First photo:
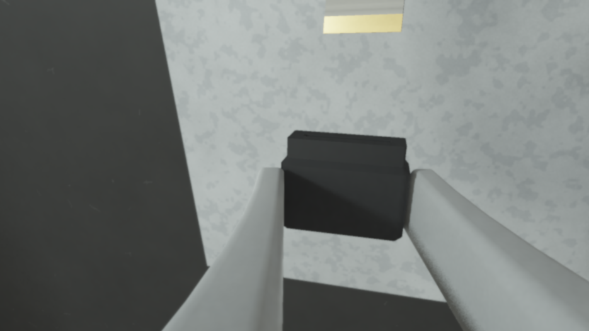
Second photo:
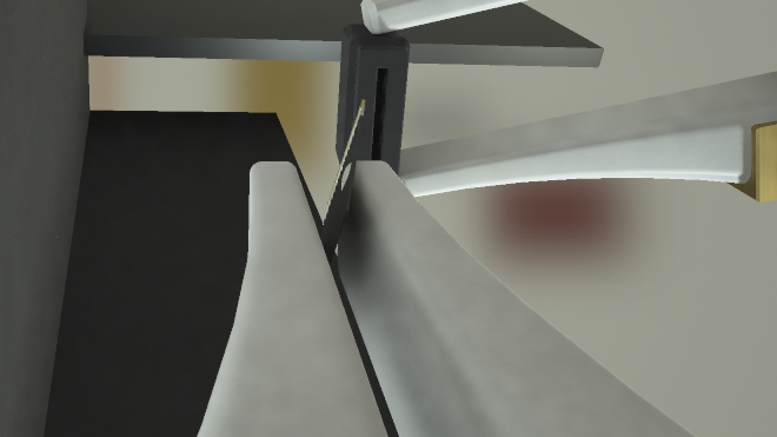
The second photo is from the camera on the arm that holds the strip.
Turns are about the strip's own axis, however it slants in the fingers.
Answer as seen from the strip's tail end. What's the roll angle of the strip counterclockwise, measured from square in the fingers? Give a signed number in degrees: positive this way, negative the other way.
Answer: -14
